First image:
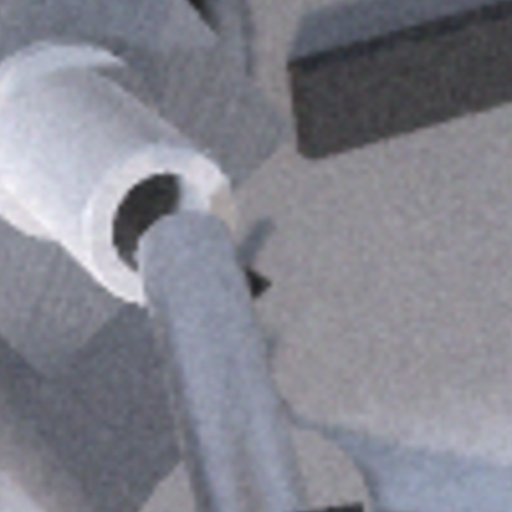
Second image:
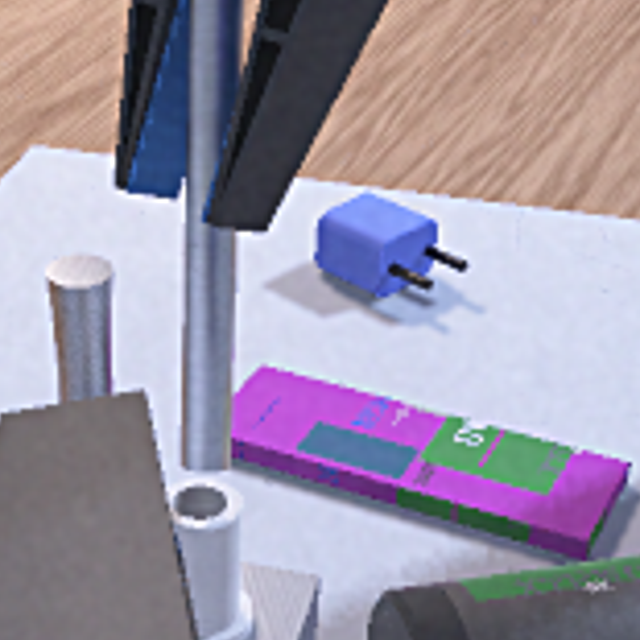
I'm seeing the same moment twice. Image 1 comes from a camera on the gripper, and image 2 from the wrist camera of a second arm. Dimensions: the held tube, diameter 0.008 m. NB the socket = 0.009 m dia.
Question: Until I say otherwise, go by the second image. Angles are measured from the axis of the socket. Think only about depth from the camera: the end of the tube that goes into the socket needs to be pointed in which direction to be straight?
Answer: Away from the camera
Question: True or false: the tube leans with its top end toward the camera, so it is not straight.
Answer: False
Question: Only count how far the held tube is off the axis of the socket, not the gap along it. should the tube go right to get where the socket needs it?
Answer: no
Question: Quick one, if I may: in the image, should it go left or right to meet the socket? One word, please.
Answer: left
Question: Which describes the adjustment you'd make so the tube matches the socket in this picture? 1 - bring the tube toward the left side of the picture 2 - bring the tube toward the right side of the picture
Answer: 1
